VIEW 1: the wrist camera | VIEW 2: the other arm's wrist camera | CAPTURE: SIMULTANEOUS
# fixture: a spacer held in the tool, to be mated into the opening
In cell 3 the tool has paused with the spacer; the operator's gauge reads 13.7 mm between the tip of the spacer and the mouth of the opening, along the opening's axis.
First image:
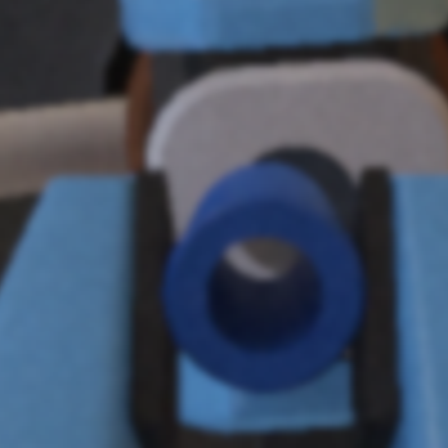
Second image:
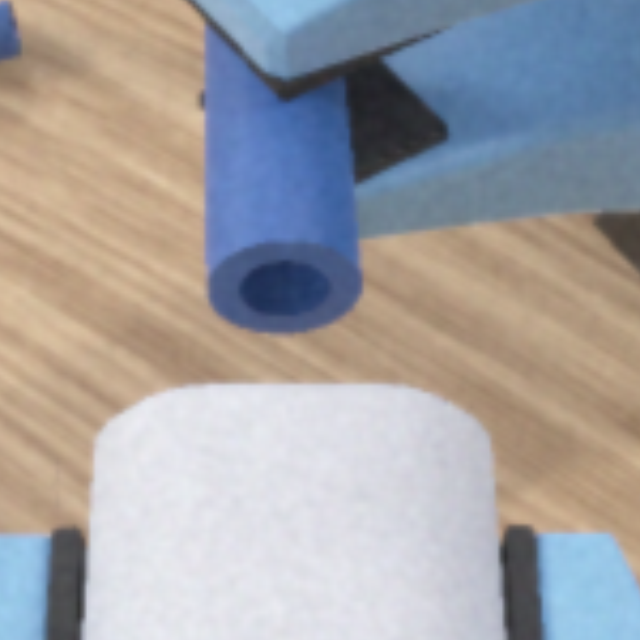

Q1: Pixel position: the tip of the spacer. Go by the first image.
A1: (264, 235)
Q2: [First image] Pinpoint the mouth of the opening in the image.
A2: (295, 211)
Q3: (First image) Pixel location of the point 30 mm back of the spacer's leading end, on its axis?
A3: (264, 292)
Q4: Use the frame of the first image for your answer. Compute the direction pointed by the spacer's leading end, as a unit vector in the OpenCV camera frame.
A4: [0.03, -0.13, 0.99]
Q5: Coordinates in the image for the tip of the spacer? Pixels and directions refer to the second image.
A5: (284, 289)
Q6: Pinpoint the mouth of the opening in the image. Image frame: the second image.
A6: (285, 472)
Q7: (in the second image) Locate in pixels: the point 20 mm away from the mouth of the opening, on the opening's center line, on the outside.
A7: (284, 242)
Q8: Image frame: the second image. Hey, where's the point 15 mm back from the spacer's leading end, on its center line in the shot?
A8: (277, 139)
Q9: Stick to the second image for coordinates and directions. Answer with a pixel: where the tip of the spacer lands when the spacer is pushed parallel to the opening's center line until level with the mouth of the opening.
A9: (285, 455)
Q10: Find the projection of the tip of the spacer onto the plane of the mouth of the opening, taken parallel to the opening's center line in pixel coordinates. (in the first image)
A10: (267, 213)
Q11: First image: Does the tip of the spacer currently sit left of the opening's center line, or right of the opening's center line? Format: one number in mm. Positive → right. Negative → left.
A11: -2.5
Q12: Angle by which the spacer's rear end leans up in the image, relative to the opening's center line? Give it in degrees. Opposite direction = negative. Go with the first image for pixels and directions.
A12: 2.0
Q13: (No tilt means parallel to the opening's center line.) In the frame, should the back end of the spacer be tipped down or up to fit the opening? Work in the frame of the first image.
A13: down
